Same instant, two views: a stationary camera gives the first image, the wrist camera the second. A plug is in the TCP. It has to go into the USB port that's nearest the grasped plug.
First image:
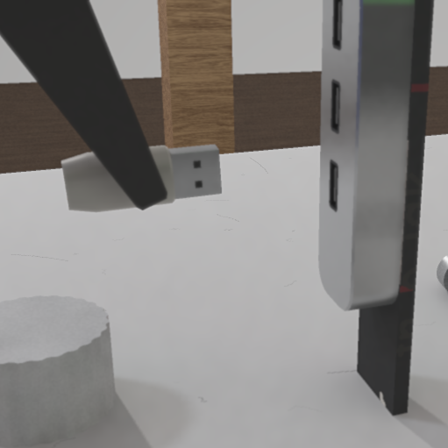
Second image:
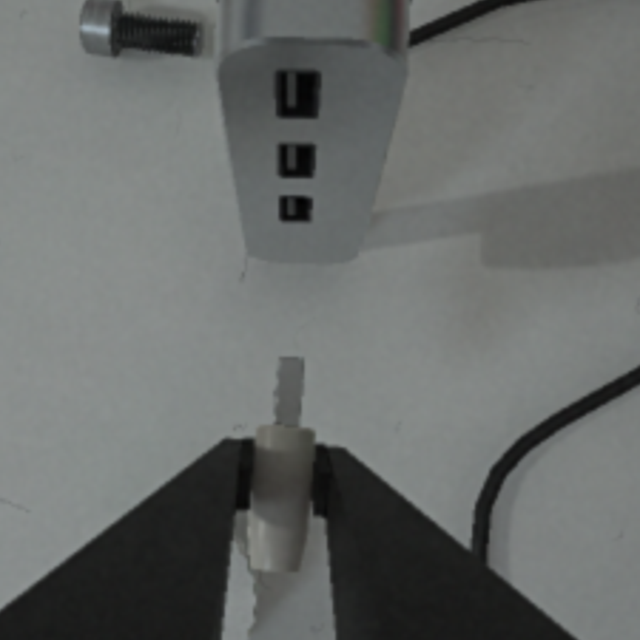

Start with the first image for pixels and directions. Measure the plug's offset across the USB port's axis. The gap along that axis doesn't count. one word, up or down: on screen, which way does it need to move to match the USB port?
down
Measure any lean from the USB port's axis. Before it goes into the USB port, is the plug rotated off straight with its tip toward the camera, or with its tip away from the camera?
It's rotated with its tip toward the camera.
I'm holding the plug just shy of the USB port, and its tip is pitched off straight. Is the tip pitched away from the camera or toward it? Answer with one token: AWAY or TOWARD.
TOWARD
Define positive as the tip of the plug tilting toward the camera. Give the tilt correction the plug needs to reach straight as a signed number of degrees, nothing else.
-3
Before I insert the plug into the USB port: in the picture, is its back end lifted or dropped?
Dropped
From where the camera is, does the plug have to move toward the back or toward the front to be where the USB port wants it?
back
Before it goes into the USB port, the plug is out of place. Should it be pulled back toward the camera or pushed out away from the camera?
Pushed out
